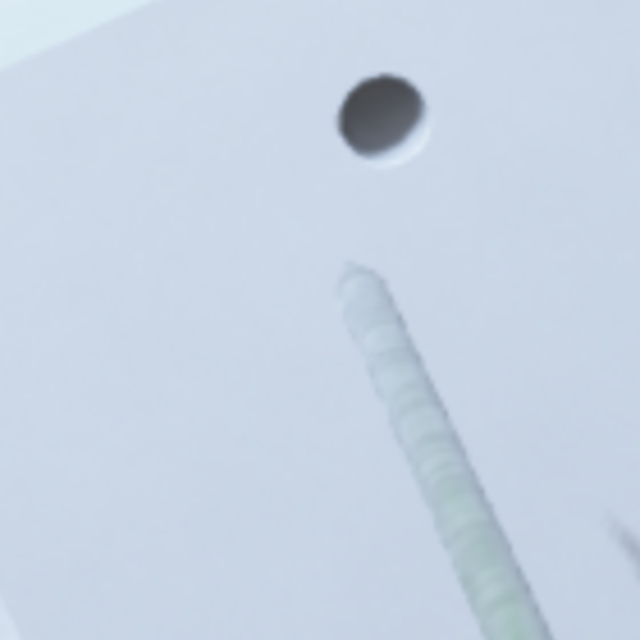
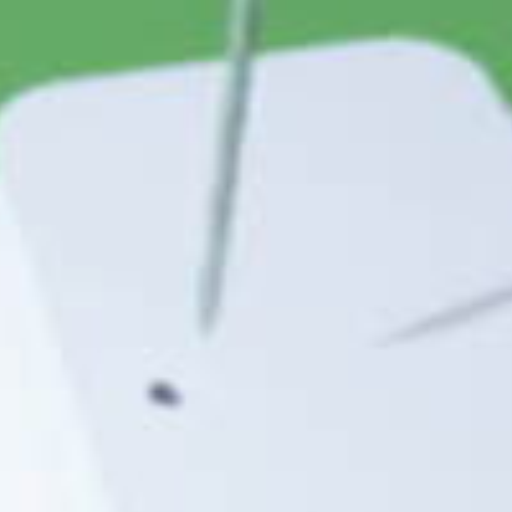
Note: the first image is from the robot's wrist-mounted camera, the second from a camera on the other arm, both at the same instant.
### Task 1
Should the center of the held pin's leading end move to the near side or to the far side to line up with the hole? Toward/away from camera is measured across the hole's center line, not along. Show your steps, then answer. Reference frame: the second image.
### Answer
The second image: tip at (203, 339), hole at (168, 391)
The first image: tip at (348, 264), hole at (384, 120)
Let g be the gap along the axis, d the offset away from the second image's camera, and s the offset to the right in the second image
s ≈ 3.3 mm
In the second image it looks 4.8 mm out along the axis: 0.77 g + 0.64 d - 0.01 s = 4.8
In the first image it looks -4.8 mm across the axis (right is positive): 0.91 d - 0.42 s = -4.8
Solving: g = 9.4 mm, d = -3.8 mm
So: far side
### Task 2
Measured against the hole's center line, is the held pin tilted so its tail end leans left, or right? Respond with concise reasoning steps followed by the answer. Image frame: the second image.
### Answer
Tip at (203, 339)
30 mm back along its center line: (240, 55)
If it were straight, that would be at (213, 52)
The difference has a component of 27.2 px right
At about 11.95 px/mm, that's 27.2 / 11.95 = 2.3 mm
Its tail end leans asin(2.3 / 30) = 4° that way, so its tip points left
So: right
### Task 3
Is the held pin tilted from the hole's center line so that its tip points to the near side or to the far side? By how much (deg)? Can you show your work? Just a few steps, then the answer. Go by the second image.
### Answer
If it were straight, the held pin would be seen about 51° from end-on
It's seen about 51° from end-on
Its tail end leans 51 - 51 = 0°
So: 0°
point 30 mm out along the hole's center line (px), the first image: (524, 324)
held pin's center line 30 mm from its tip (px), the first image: (489, 573)
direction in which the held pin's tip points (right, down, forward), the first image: [-0.04, -0.29, 0.96]
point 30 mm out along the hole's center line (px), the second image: (173, 125)
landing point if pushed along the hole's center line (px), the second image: (201, 417)
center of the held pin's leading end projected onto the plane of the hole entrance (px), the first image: (314, 203)
